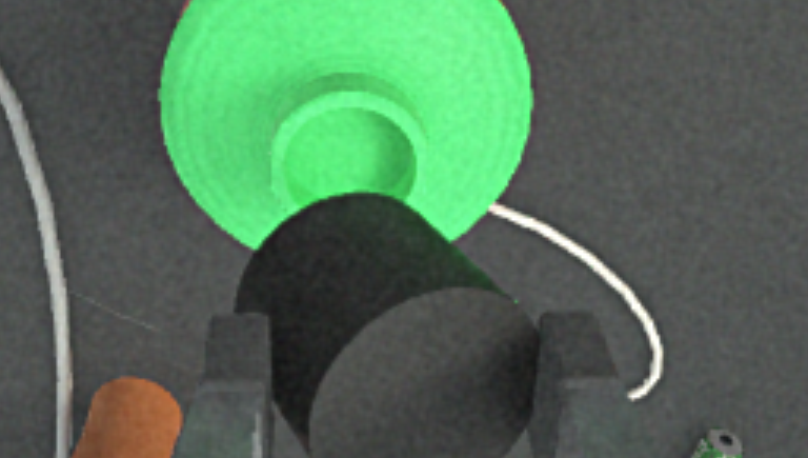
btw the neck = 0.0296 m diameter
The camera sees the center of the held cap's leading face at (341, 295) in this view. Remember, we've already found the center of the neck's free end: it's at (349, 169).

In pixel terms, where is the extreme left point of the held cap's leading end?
(234, 322)
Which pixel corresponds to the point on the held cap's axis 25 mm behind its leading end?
(416, 386)
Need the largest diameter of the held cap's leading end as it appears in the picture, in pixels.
226 px
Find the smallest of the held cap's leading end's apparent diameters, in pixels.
181 px
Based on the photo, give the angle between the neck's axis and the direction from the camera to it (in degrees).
25°
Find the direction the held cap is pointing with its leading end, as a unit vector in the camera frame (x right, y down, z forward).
[-0.33, -0.51, 0.79]
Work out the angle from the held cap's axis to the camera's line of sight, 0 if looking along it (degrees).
37°
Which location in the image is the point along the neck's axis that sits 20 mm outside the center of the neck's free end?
(352, 220)
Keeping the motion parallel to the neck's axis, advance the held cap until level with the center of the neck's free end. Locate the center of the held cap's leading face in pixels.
(337, 166)
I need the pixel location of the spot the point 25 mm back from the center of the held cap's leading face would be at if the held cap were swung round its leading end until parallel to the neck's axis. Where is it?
(344, 398)
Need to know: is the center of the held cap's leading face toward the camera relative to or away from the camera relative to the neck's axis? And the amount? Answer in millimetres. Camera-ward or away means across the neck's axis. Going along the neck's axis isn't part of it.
toward, 0.7 mm
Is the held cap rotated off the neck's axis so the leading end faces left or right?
left
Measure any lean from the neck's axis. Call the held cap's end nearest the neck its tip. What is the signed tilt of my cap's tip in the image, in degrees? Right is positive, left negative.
-22°
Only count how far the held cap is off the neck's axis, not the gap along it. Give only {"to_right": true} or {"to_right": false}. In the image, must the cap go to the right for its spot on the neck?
{"to_right": true}
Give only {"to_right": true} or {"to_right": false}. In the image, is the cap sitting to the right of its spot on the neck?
{"to_right": false}
